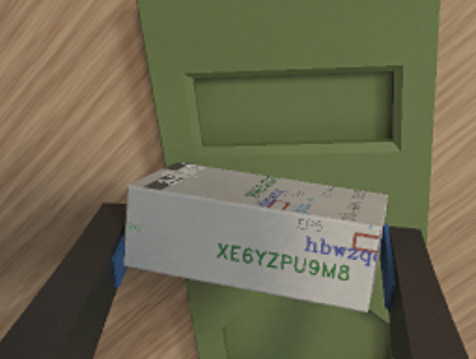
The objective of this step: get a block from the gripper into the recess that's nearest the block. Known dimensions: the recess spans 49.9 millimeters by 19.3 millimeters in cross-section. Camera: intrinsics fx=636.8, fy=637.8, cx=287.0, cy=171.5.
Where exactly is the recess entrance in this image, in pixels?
(293, 113)
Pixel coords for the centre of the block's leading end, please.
(276, 212)
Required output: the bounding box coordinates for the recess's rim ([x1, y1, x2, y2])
[191, 73, 394, 150]
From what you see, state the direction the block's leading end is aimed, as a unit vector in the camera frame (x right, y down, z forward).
[0.21, -0.19, 0.96]
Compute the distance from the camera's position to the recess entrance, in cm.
16.1 cm
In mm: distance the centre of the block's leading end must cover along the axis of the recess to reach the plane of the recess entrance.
31 mm
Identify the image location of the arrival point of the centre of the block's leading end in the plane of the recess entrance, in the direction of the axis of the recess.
(284, 147)
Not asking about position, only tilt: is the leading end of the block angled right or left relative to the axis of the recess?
Right
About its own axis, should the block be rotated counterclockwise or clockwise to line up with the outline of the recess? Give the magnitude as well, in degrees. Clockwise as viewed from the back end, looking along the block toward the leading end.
Counterclockwise, 7°
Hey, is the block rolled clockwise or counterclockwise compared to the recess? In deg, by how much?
Clockwise, 7°
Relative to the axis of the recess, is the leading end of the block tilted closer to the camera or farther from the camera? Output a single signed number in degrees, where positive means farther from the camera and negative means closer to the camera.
+17
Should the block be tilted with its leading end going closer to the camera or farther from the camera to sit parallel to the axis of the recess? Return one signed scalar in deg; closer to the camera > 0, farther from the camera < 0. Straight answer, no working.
+17
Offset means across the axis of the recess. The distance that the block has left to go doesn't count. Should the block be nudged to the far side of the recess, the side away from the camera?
No
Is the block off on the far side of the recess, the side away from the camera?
Yes
